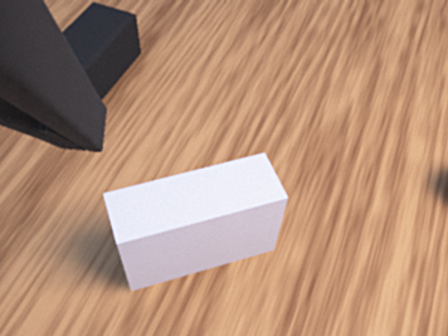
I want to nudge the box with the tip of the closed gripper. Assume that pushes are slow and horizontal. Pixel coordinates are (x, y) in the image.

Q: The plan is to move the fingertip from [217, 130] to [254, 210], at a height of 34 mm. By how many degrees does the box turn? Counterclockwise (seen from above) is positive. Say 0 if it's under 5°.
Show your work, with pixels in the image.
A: In the image, it goes mostly down.
The center of mass is at [195, 224].
The push's line passes right of the center of mass.
Pushing down, right of the center of mass, turns it clockwise.
Answer: -47
